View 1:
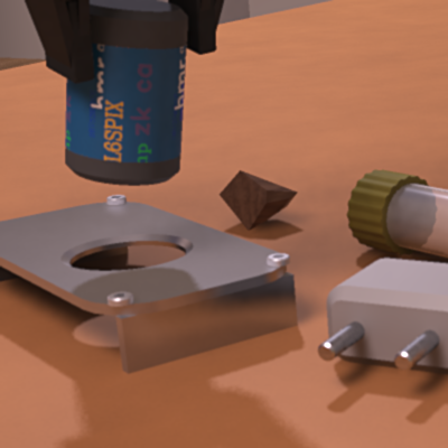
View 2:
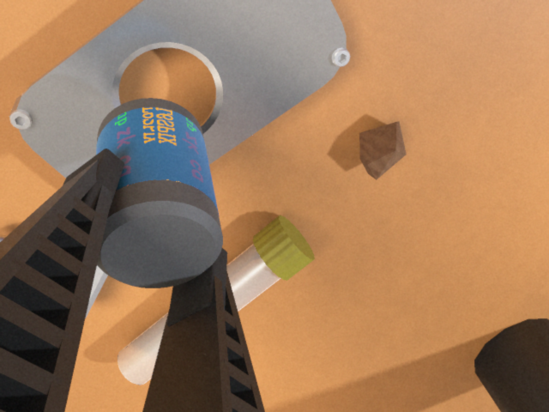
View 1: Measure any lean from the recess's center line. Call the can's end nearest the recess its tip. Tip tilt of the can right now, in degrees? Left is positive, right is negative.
+9°
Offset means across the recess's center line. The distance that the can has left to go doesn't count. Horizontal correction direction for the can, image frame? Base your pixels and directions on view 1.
left
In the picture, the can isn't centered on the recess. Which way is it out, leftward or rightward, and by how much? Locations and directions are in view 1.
Rightward, 1.2 mm
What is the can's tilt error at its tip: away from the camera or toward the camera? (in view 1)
The tip is off by 3° away from the camera.
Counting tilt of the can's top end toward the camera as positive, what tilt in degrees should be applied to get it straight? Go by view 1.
-3°
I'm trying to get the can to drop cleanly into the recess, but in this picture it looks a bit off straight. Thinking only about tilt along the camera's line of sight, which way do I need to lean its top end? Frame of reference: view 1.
Away from the camera
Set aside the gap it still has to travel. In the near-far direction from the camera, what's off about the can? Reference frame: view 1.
It's too near the camera.
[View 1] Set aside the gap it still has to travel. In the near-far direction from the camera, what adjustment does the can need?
Move it farther from the camera.
